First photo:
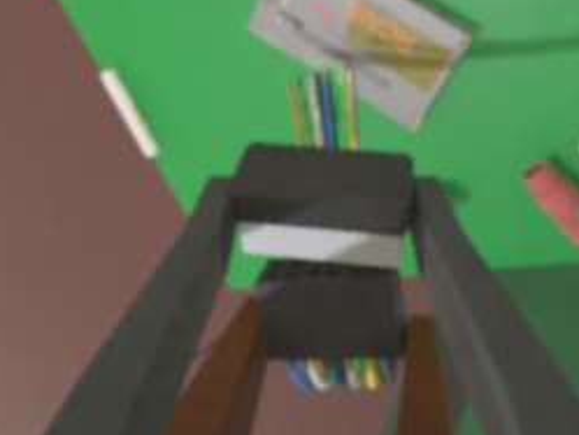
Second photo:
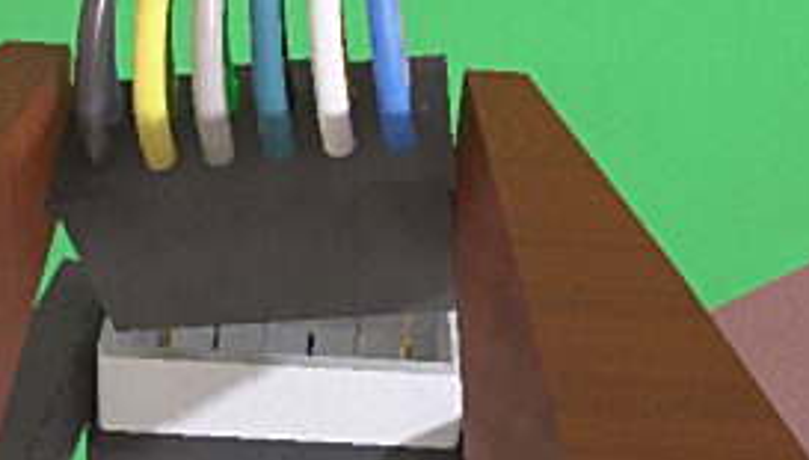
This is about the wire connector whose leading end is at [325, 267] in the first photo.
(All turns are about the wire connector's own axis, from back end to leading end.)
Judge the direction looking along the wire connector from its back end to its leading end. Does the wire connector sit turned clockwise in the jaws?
no

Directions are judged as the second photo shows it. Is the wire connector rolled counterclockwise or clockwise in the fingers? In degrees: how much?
counterclockwise, 1.6°

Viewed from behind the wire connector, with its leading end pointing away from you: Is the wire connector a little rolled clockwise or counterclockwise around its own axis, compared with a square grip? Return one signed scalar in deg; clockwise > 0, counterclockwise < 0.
-1.6

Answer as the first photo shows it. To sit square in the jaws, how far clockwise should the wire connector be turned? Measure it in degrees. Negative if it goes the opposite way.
-1.6

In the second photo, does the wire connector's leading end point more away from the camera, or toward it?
away
